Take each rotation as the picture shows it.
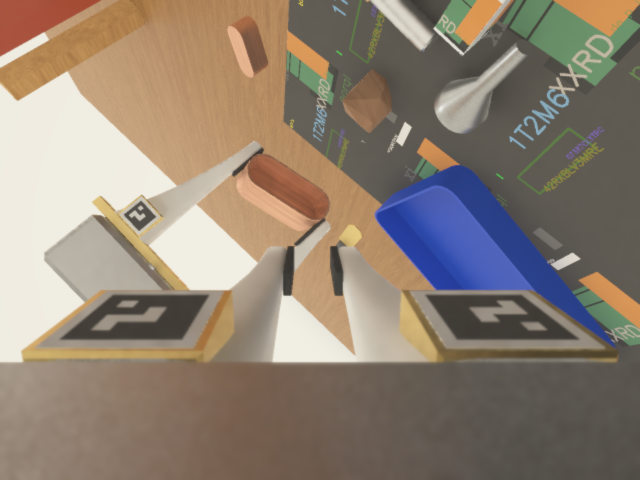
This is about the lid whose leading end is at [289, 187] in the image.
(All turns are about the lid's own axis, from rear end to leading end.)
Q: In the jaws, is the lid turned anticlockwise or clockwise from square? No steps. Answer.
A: anticlockwise
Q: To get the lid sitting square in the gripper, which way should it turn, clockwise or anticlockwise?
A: clockwise
